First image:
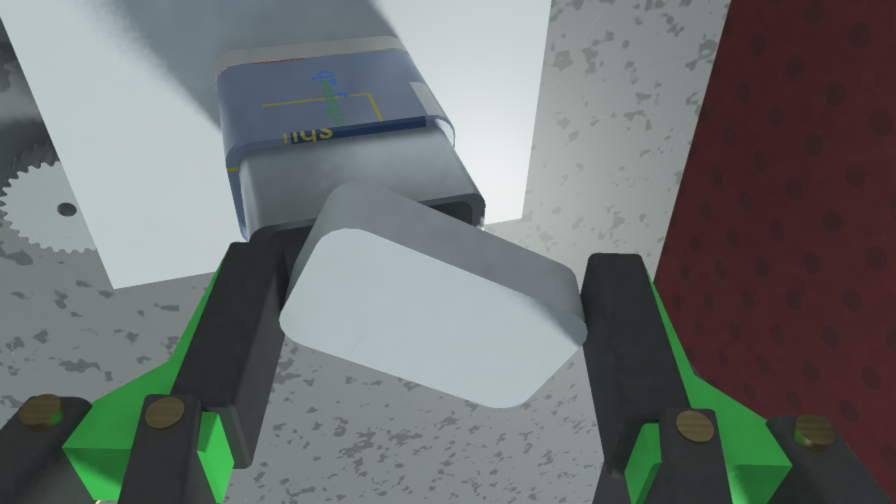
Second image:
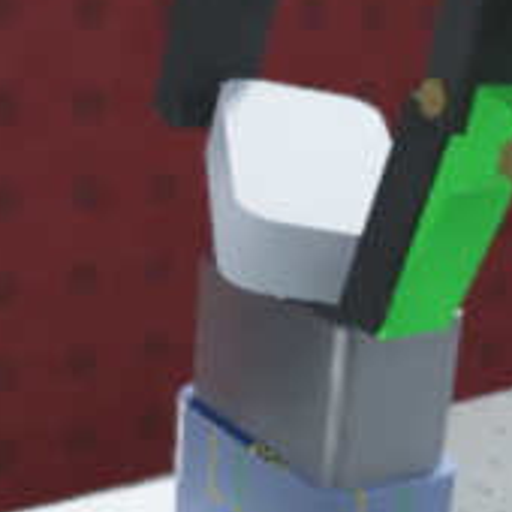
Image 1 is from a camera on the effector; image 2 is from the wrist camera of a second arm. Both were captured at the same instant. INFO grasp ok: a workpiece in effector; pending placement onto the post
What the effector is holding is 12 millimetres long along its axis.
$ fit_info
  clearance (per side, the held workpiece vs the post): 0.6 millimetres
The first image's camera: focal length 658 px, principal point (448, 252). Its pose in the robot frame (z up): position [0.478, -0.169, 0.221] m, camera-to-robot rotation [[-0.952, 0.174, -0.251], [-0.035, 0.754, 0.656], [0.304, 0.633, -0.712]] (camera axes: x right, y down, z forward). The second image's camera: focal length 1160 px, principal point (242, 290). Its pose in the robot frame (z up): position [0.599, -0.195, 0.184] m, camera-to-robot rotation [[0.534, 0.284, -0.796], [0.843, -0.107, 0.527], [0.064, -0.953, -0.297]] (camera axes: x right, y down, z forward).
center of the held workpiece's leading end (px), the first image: (435, 279)
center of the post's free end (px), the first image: (374, 258)
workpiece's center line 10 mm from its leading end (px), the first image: (434, 320)
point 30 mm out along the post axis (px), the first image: (419, 386)
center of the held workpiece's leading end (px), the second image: (295, 219)
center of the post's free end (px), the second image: (323, 282)
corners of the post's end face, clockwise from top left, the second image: (192, 254), (305, 242), (471, 314), (347, 334)
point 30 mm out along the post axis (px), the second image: (341, 89)
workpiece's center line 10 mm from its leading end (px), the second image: (311, 164)
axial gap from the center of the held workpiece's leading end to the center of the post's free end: 0.79 cm
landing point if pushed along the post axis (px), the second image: (291, 266)
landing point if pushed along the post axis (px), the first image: (423, 251)
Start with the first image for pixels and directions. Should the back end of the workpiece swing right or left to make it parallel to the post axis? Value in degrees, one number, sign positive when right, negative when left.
+17
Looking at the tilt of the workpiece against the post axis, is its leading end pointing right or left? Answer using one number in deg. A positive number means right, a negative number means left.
+17
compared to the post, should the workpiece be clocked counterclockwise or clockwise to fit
counterclockwise
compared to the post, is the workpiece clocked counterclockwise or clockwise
clockwise
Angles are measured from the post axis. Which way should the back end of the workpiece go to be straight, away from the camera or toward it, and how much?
Away from the camera, 5 degrees.
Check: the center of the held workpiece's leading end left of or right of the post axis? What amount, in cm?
right, 0.89 cm
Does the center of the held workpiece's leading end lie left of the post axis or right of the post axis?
right
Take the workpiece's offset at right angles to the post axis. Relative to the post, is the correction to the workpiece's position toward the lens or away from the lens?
Toward the lens
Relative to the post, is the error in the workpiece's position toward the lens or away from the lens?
Away from the lens
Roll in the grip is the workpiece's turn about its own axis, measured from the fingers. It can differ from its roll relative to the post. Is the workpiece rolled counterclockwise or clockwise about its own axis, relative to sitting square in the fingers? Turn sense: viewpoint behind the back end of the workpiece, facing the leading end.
clockwise
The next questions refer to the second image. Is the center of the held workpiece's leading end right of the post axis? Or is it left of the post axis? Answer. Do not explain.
left
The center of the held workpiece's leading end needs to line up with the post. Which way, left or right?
right
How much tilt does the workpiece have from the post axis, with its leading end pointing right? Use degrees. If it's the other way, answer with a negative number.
-10
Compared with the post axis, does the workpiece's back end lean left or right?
right
